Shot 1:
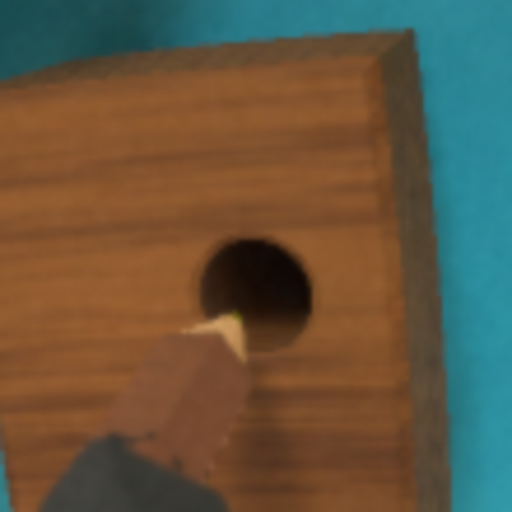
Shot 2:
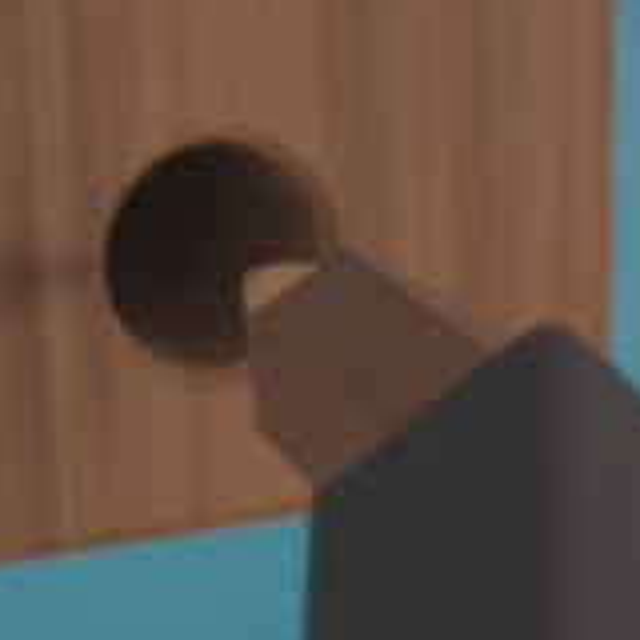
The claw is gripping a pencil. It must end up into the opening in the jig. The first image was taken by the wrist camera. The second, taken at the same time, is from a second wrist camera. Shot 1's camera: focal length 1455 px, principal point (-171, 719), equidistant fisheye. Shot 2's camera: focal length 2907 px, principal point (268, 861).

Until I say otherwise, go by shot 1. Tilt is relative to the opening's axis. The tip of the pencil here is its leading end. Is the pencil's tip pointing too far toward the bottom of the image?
No
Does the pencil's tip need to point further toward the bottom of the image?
Yes
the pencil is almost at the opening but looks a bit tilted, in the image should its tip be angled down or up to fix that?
its tip should be angled down.
